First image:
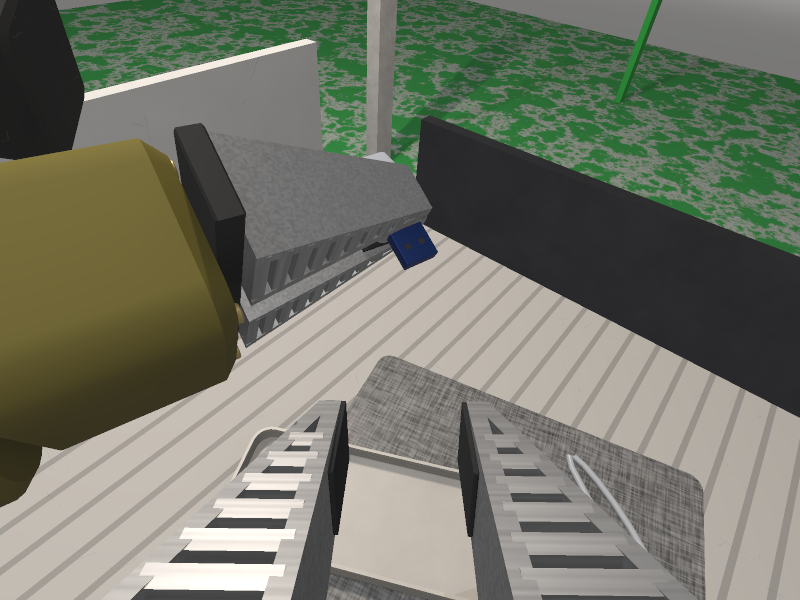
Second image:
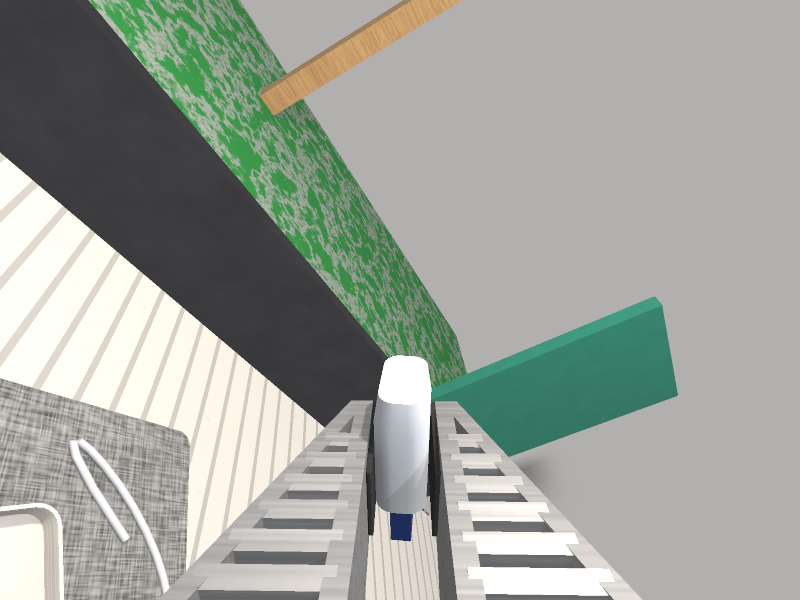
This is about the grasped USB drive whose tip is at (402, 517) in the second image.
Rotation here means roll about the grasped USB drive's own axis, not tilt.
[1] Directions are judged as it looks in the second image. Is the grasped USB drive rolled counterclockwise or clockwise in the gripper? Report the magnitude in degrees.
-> clockwise, 5°
